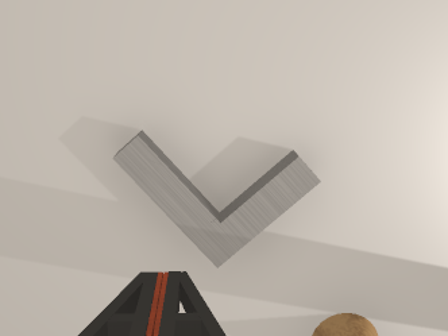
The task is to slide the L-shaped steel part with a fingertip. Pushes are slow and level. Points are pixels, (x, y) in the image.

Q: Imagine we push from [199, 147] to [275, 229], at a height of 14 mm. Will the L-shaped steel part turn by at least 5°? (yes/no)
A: yes
